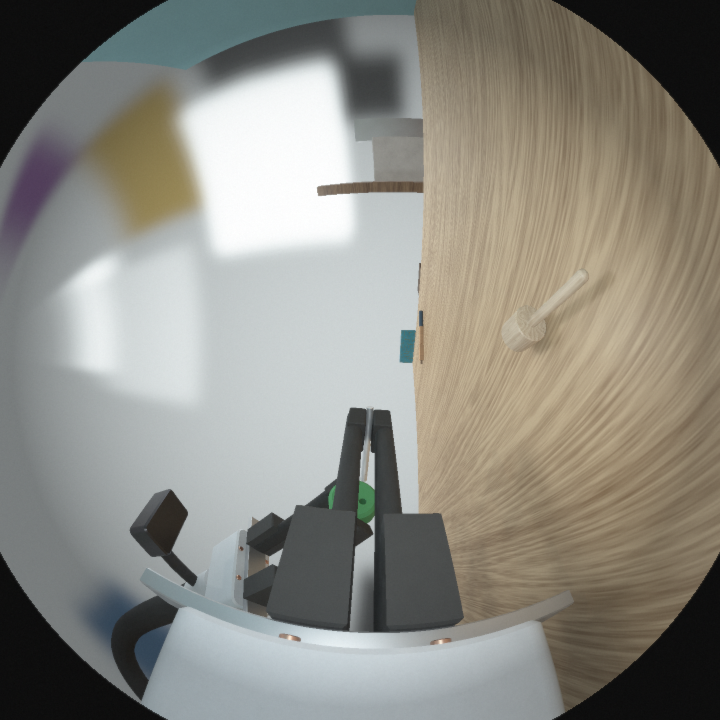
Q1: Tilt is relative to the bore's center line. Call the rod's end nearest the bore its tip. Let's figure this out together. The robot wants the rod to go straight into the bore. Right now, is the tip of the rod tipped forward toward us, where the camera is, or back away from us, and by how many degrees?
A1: Forward toward us, 14 degrees.

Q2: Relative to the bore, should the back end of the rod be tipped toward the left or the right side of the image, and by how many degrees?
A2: Toward the right side, 2 degrees

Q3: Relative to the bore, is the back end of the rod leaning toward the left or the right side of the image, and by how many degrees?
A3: Toward the left side, 2 degrees

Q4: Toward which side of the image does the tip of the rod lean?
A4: Right

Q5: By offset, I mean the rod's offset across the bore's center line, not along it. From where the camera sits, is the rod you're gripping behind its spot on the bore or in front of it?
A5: Behind

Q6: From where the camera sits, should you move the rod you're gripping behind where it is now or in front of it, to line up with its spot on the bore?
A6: In front

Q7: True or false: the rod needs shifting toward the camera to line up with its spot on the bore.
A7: True

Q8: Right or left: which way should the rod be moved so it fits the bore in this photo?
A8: right

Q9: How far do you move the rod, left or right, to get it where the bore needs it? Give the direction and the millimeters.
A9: 1.5 mm right

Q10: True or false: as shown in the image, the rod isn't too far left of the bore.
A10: False
